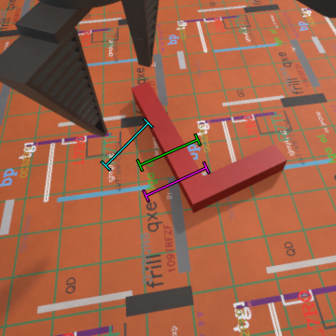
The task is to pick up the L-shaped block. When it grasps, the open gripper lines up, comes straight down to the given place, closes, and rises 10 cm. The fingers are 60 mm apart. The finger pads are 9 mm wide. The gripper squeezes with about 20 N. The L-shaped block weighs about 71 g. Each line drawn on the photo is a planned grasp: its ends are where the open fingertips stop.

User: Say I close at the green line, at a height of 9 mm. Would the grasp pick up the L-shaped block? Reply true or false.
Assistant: true
